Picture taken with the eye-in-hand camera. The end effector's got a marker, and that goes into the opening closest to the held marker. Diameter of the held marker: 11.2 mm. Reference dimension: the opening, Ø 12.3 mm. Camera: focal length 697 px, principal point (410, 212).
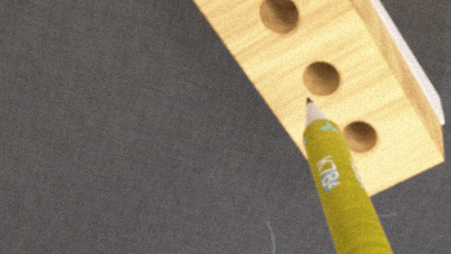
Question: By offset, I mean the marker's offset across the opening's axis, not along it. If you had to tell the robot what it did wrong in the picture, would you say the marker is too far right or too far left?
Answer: I'd say it's too far left.

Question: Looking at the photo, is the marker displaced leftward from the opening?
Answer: Yes

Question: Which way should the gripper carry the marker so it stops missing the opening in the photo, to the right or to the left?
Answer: It should carry it to the right.

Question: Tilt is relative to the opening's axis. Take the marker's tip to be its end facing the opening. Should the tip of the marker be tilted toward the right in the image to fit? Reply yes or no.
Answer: yes

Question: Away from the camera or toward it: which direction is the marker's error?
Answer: Away from the camera.
